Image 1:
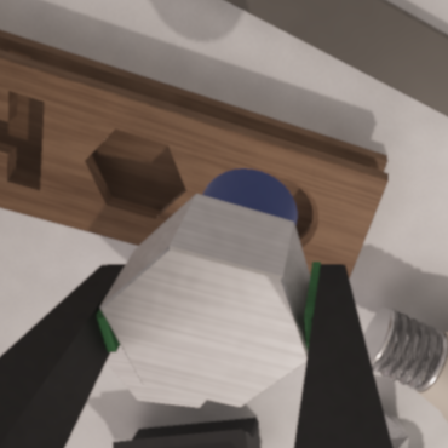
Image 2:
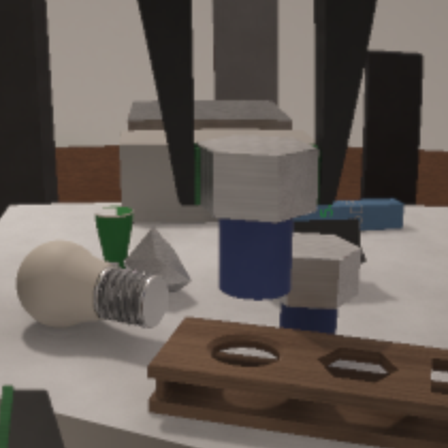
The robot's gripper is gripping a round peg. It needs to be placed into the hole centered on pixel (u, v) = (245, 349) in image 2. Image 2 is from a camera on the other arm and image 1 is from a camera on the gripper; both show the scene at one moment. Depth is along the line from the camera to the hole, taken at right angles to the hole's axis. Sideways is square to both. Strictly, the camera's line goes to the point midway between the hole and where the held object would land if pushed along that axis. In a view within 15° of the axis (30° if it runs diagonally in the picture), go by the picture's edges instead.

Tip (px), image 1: (249, 212)
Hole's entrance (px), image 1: (271, 215)
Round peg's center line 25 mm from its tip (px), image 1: (232, 262)
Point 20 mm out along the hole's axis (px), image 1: (262, 247)
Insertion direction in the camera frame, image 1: [0.00, -0.55, 0.84]
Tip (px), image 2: (254, 287)
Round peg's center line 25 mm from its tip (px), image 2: (256, 219)
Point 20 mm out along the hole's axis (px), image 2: (247, 302)
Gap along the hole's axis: 33 mm
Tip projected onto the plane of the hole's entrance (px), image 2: (251, 371)
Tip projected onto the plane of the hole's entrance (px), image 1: (267, 162)

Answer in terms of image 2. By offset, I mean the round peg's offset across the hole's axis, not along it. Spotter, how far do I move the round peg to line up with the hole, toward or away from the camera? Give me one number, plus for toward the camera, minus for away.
-19 mm

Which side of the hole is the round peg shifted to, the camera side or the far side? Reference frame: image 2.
The camera side, 19 mm.

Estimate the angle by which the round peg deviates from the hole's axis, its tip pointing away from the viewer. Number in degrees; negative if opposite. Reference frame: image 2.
0

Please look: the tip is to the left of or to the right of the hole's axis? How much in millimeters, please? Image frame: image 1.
7 mm left

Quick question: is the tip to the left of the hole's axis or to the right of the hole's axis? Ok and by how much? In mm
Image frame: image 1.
7 mm left
